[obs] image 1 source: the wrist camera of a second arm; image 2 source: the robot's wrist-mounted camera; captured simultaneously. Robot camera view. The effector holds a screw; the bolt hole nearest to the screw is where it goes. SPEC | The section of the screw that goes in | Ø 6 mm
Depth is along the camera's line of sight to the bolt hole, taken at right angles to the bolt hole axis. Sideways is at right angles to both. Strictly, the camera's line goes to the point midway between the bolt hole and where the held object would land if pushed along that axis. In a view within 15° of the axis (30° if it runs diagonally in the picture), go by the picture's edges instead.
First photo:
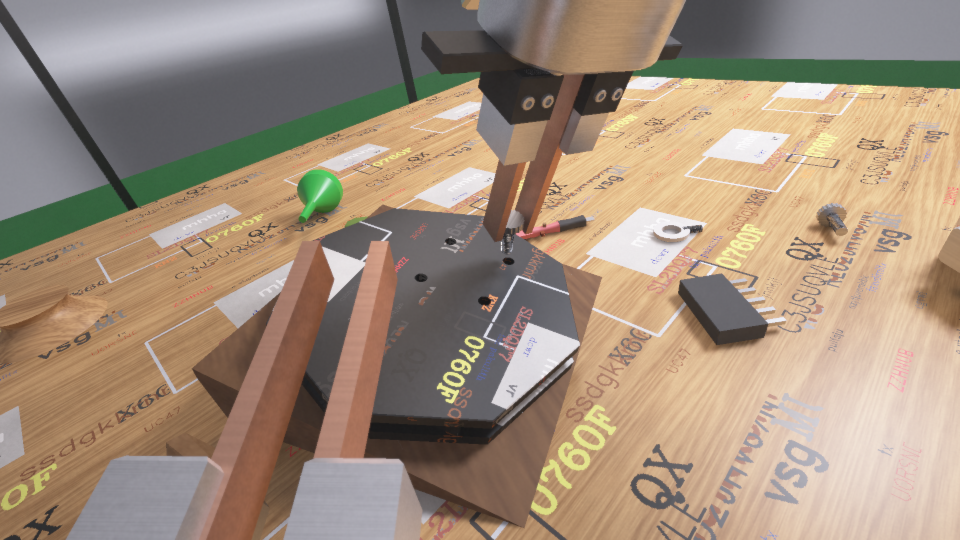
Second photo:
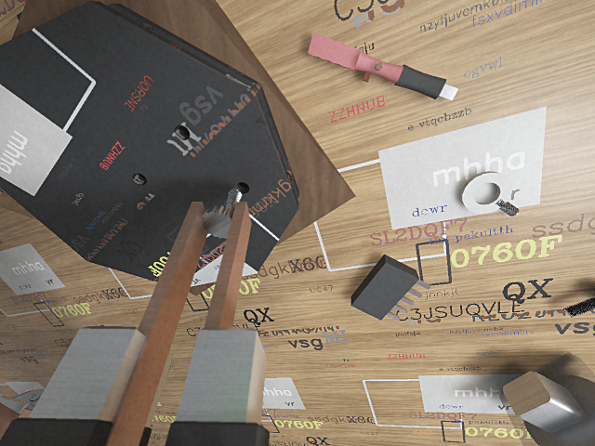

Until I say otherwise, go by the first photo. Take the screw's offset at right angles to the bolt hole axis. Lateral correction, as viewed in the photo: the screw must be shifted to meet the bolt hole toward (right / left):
Right
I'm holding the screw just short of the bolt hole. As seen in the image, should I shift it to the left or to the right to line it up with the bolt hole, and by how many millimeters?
To the right, 2 mm
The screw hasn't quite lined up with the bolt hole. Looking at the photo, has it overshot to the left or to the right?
It has overshot to the left.
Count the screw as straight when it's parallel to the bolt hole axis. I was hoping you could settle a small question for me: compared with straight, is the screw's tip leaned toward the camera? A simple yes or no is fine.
No
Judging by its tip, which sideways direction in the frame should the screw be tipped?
Left
